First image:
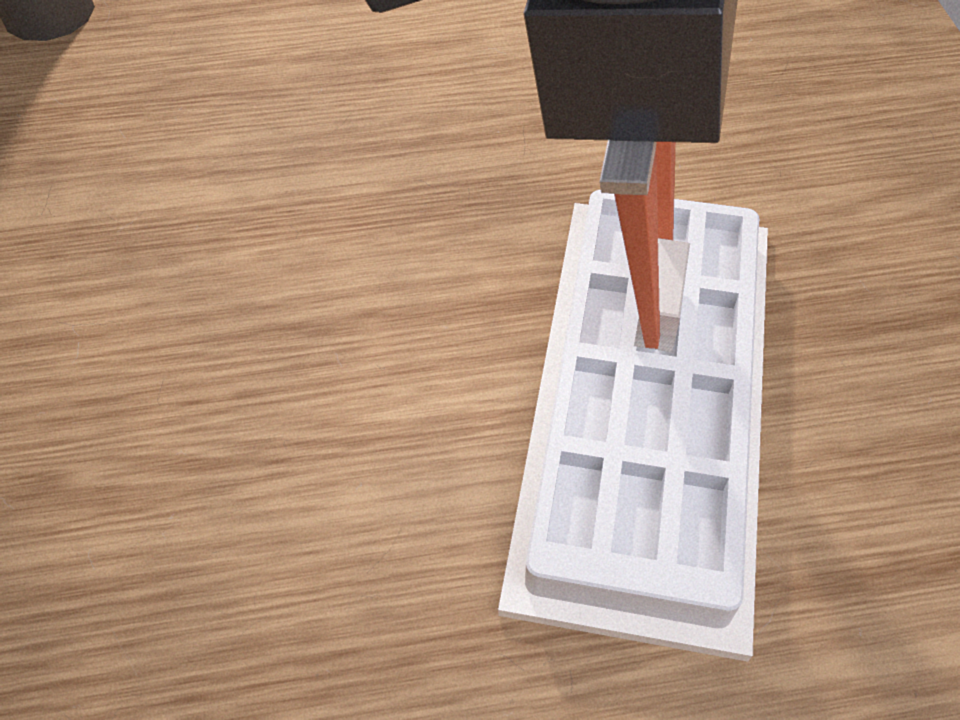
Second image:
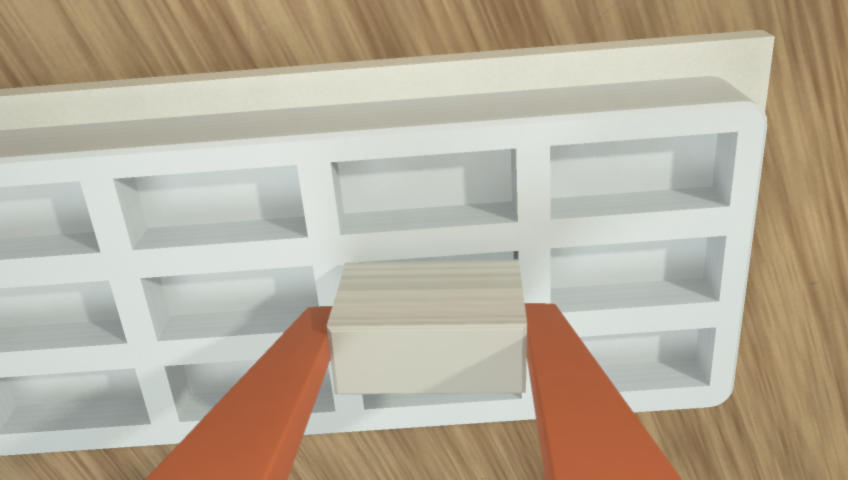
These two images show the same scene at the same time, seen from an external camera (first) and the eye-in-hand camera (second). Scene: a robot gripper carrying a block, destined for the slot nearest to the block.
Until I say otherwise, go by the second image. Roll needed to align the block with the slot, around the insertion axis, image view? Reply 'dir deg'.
ccw 1.7
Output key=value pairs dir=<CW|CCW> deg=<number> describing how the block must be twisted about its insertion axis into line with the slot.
dir=CCW deg=1.7
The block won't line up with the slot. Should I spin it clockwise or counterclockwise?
Spin it 1.7° counterclockwise.
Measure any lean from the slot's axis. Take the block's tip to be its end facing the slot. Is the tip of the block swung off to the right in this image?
Yes.
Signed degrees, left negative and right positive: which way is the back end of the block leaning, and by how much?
-3.6°
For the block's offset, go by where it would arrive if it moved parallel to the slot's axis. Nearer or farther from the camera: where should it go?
farther
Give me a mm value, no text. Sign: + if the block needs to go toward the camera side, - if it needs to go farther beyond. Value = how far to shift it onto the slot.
-1.3
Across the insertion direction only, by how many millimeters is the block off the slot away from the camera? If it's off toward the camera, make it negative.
-1.3 mm
